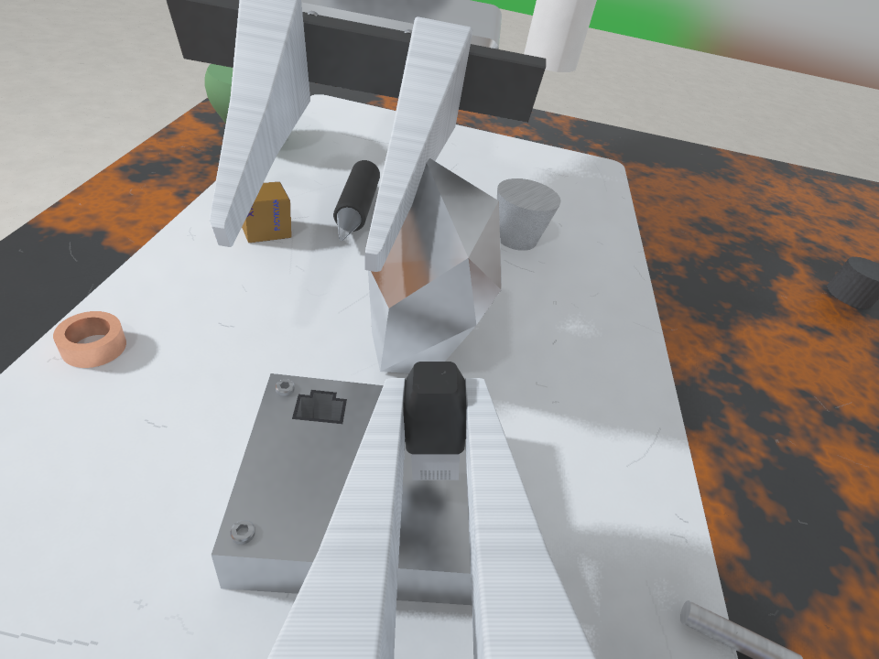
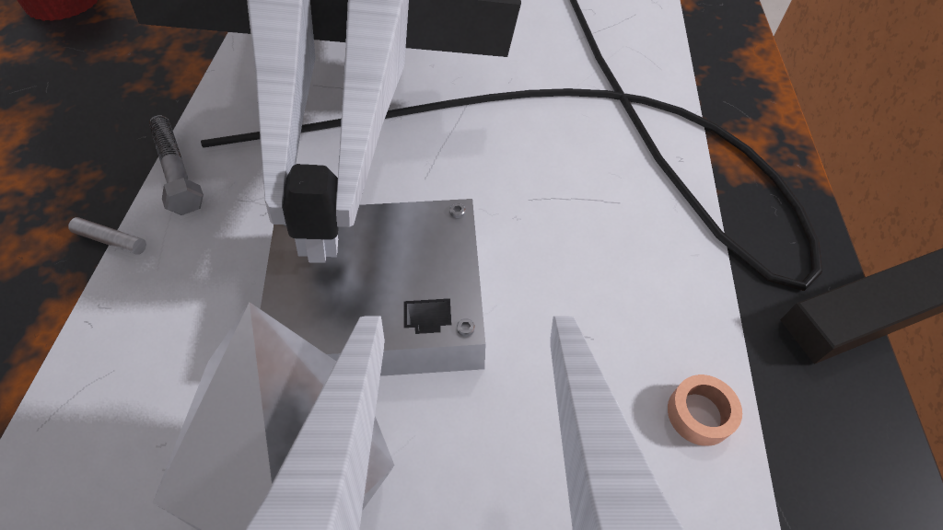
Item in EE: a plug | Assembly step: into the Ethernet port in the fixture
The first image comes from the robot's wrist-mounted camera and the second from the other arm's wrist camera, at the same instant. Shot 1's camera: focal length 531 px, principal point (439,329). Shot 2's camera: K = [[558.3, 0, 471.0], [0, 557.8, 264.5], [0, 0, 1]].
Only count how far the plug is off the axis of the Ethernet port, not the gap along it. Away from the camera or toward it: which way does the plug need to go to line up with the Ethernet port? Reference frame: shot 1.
away

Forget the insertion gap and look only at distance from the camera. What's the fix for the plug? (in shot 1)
Move it away from the camera.

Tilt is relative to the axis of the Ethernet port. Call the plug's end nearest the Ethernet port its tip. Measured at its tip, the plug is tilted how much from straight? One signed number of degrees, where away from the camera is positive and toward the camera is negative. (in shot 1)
-2°

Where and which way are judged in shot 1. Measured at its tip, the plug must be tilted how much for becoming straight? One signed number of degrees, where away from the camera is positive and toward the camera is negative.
+2°

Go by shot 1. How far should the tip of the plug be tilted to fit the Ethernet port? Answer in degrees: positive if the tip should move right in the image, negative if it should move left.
-9°

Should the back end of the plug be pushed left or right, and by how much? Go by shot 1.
Right, 9°

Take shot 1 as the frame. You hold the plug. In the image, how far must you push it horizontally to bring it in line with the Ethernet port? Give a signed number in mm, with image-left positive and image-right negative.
+33.1 mm
